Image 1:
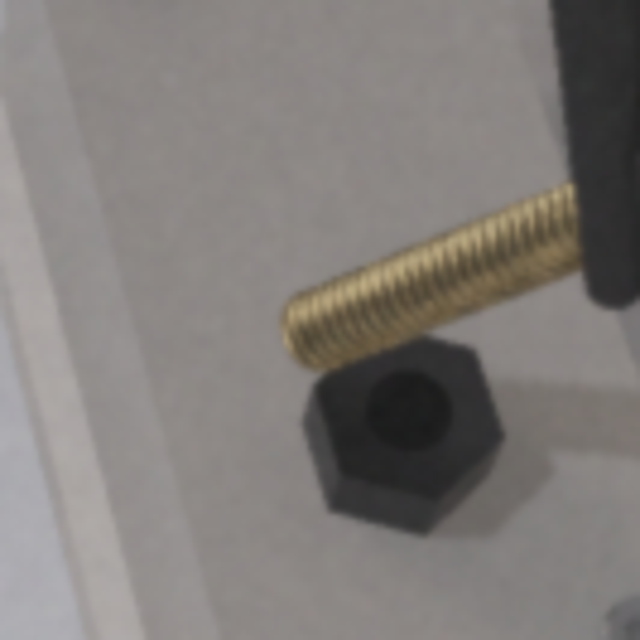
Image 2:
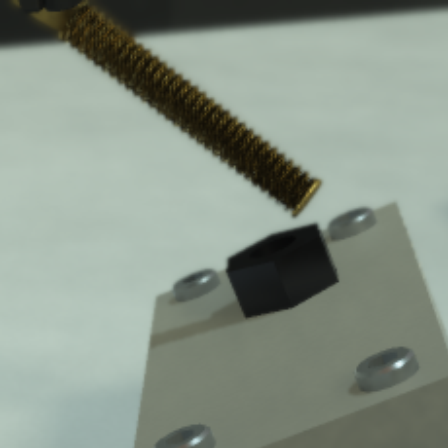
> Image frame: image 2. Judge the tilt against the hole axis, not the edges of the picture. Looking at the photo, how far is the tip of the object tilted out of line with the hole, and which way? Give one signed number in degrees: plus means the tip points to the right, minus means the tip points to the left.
30°
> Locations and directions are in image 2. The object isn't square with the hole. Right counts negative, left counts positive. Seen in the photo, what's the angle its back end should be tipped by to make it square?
-30°
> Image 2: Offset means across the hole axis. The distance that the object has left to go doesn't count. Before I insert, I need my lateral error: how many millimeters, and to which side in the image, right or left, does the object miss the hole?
5 mm, right
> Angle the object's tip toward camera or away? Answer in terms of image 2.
away
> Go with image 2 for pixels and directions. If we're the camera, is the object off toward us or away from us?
toward us
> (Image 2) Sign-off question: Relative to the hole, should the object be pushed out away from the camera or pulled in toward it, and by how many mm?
Out away from the camera, 5 mm
